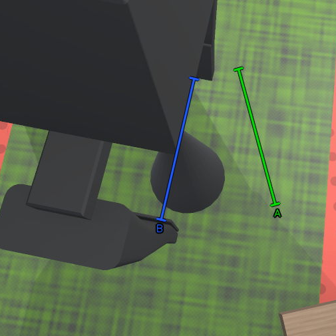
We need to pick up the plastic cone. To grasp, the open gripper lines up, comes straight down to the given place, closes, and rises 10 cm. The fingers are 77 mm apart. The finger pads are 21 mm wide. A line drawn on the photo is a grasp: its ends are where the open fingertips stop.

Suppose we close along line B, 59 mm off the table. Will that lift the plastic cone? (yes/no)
yes
